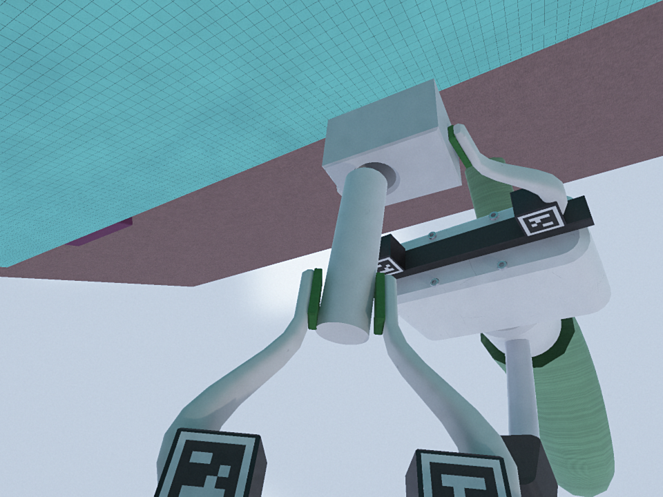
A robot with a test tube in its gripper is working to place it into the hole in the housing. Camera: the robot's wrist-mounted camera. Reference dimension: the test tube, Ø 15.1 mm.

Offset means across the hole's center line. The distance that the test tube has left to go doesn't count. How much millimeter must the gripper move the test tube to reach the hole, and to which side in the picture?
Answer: 3.0 mm to the right
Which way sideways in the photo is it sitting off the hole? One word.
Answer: left
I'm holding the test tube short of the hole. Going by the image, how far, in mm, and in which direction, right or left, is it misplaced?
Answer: 3.0 mm, left
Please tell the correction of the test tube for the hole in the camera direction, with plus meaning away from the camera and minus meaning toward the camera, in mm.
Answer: +9.7 mm
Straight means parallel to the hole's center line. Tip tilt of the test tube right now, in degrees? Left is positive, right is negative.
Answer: -5°
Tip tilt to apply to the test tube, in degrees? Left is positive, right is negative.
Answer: +5°
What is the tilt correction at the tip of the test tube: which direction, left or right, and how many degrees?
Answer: Left, 5°
